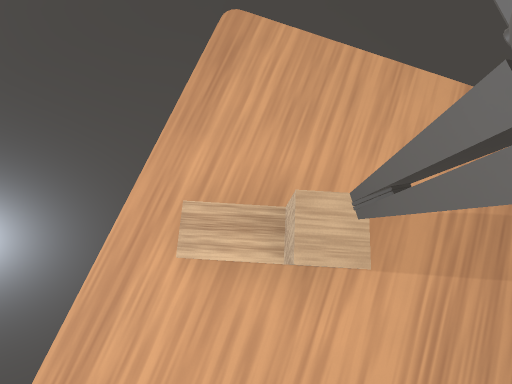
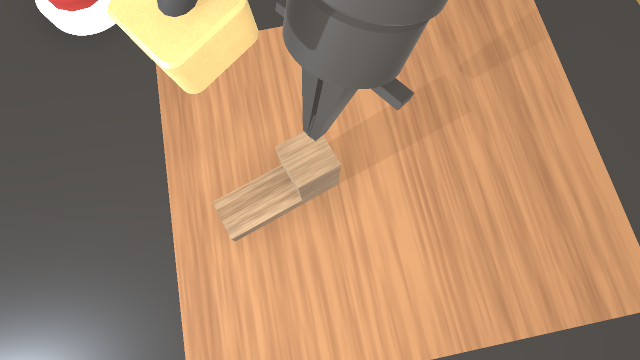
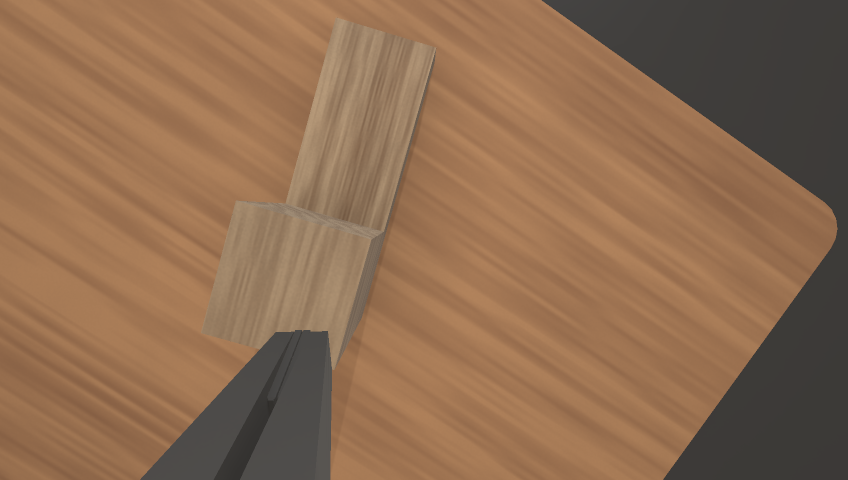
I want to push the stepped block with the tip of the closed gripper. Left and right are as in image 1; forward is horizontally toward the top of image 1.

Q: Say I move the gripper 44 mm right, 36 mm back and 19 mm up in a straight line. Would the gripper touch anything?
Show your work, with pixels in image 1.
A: Path of the gripper's tip: (361, 204) to (506, 290)
Height above the table: 69 mm to 88 mm
Nothing is in the way.
Answer: No
